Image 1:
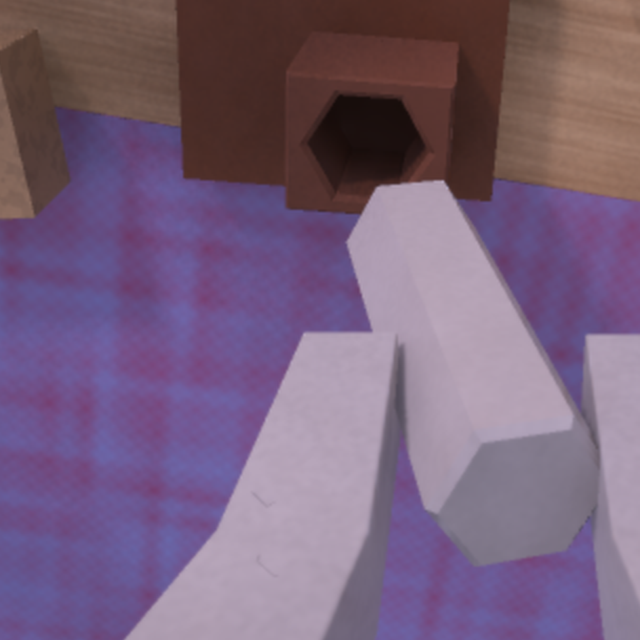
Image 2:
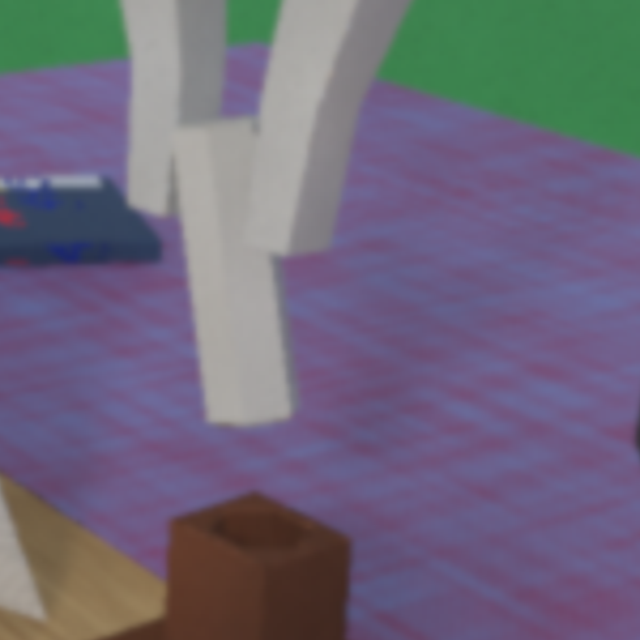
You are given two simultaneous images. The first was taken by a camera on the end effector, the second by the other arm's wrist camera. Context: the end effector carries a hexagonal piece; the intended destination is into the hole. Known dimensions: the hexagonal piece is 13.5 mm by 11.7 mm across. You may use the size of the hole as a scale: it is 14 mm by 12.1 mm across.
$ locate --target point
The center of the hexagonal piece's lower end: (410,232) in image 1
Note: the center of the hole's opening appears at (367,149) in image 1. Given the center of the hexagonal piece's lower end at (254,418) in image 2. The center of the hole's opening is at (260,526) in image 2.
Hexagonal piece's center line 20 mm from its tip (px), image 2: (236,276)
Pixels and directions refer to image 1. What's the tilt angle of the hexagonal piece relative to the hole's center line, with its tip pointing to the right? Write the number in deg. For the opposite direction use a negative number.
-14
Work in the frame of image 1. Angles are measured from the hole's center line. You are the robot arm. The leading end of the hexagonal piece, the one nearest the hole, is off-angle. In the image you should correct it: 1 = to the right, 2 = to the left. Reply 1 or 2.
1
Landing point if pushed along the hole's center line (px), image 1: (418,185)
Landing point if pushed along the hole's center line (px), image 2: (250,504)
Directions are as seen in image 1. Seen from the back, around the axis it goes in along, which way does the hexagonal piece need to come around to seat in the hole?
Clockwise
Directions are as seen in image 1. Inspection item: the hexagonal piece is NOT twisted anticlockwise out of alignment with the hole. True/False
False
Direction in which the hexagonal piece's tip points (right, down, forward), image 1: [-0.23, -0.40, 0.89]
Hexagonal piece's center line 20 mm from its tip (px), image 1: (453,331)
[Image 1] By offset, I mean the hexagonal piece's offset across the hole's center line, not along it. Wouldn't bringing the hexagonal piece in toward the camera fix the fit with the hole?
Yes
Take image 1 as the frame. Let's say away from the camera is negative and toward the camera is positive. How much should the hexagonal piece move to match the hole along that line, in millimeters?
+2.9 mm
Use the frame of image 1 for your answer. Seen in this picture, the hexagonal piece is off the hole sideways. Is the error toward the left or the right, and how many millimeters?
Toward the right, 6.5 mm
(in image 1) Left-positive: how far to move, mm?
6.5 mm
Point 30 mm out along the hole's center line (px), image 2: (271,319)
